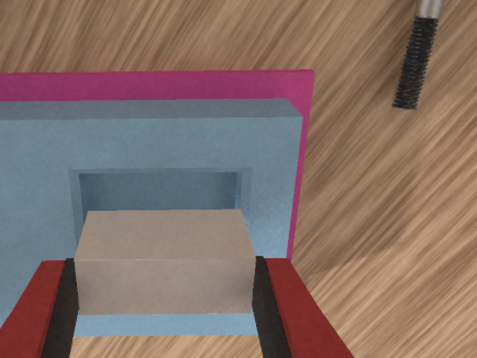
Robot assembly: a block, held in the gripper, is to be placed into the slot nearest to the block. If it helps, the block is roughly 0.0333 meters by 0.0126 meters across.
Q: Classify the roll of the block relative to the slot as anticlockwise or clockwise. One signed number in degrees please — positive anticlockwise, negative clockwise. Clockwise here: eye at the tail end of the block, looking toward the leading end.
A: 0
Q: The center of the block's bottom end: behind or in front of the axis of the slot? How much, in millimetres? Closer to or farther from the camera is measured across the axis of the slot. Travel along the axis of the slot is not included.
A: Behind, 0.5 mm
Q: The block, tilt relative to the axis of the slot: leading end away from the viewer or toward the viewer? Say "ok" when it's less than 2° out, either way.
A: ok
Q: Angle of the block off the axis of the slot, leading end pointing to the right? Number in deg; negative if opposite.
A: 0
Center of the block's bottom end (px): [164, 235]
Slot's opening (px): [161, 210]
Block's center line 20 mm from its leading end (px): [165, 287]
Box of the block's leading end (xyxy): [88, 209, 240, 259]
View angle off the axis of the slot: 27°
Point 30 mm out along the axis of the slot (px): [160, 281]
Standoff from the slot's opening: 11.1 mm
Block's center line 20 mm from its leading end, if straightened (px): [165, 287]
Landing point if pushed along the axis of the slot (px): [164, 212]
